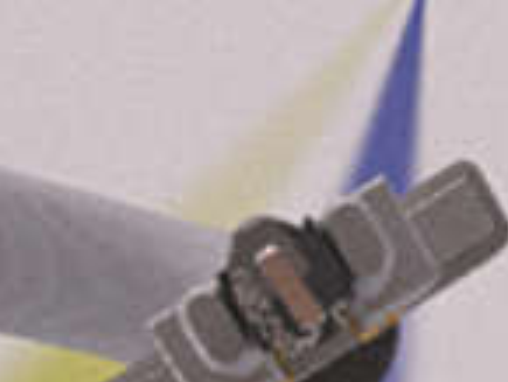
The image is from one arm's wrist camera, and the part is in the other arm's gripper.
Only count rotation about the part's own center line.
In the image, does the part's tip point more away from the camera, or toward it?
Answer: toward
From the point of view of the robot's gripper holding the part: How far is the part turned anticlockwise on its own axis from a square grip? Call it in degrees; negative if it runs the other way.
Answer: -4
